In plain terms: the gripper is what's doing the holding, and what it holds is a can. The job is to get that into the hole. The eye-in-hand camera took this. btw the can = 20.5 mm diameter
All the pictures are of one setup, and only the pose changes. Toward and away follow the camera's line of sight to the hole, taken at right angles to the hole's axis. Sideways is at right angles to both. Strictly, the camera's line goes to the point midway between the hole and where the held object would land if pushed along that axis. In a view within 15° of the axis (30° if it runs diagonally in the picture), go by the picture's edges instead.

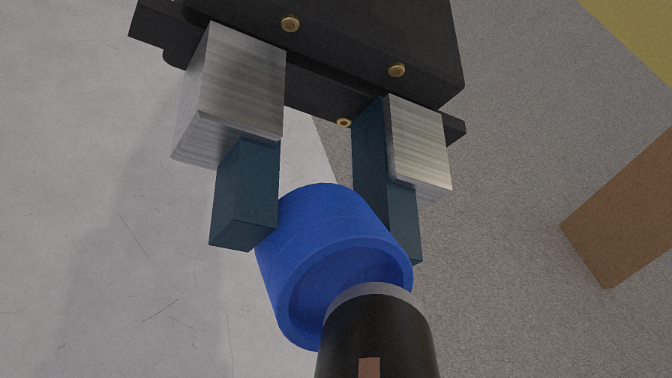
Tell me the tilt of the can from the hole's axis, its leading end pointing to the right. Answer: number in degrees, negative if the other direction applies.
16
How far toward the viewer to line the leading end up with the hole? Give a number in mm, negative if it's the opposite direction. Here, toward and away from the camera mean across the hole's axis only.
1.1
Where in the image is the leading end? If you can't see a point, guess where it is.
[376, 323]
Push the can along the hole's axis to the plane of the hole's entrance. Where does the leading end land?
[360, 295]
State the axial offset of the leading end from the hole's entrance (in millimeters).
8.6 mm

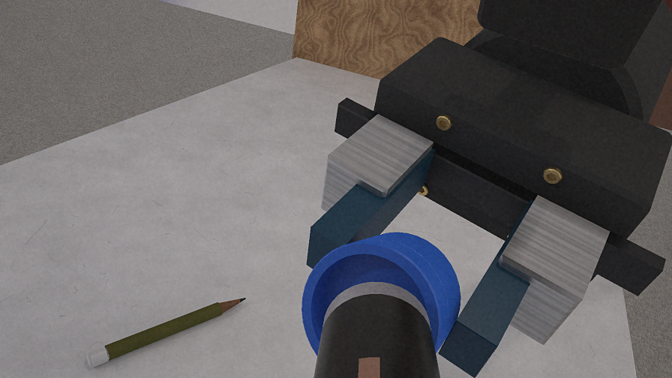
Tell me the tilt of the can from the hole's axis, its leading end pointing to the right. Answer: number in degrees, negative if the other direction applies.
-18
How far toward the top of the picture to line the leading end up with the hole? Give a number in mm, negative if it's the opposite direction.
0.1
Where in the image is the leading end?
[376, 323]
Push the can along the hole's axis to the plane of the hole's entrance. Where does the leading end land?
[383, 318]
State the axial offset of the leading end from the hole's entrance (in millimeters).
4.4 mm

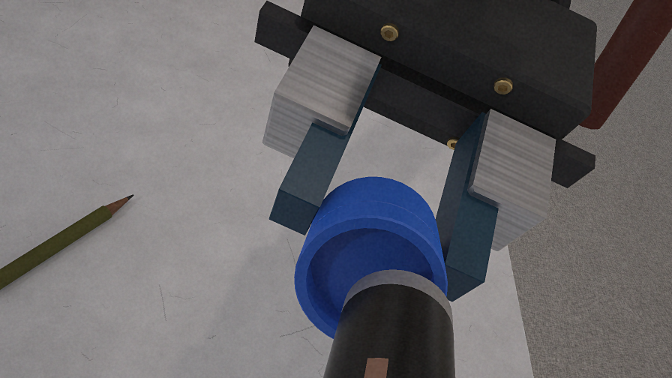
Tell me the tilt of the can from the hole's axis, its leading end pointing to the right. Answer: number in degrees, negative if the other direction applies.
4
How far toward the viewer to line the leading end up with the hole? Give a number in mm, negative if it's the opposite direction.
2.2
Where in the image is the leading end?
[397, 308]
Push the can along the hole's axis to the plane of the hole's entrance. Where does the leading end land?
[397, 297]
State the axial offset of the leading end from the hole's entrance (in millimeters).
3.9 mm

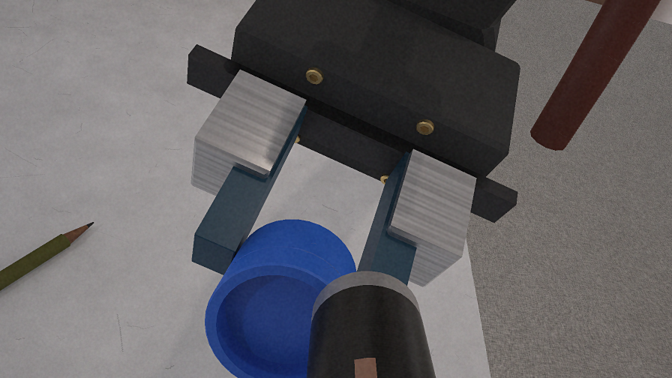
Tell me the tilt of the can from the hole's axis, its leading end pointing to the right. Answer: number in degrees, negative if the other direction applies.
-4
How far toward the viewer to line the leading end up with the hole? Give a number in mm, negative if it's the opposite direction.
-9.4
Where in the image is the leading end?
[365, 310]
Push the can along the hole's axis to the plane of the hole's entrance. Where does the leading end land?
[365, 306]
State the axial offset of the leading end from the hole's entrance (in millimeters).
1.4 mm

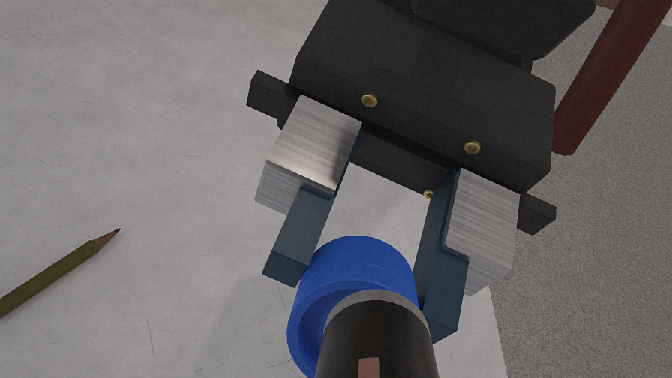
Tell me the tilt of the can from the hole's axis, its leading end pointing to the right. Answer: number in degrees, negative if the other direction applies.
0
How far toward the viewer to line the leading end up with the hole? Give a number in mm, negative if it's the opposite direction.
-9.3
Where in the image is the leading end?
[376, 332]
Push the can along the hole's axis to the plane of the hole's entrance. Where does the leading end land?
[375, 304]
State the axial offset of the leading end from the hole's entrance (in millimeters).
10.4 mm

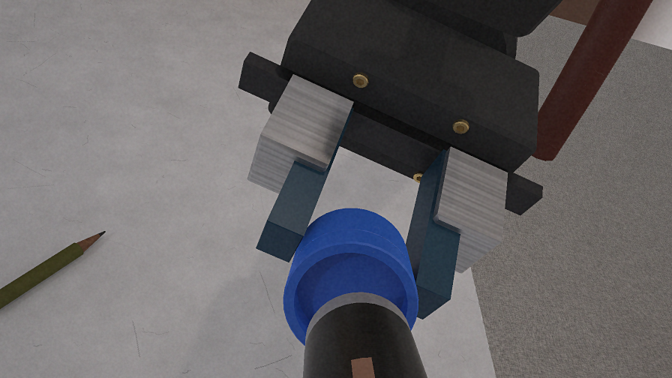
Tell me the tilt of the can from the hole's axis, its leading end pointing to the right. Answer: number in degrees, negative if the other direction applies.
-4
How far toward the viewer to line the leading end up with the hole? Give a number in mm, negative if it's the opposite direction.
-1.1
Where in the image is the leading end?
[357, 336]
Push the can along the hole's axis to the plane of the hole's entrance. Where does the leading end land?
[357, 300]
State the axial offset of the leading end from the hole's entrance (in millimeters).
14.0 mm

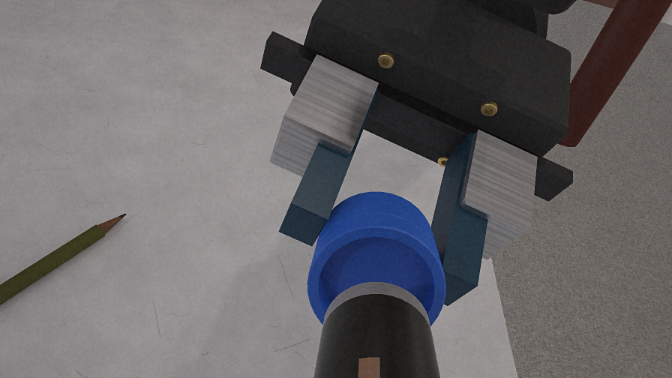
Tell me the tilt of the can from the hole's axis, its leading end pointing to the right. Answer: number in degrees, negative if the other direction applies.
0
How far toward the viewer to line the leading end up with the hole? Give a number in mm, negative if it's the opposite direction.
0.0
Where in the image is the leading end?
[376, 323]
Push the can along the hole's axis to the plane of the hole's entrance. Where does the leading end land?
[375, 290]
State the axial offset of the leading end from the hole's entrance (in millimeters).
12.9 mm
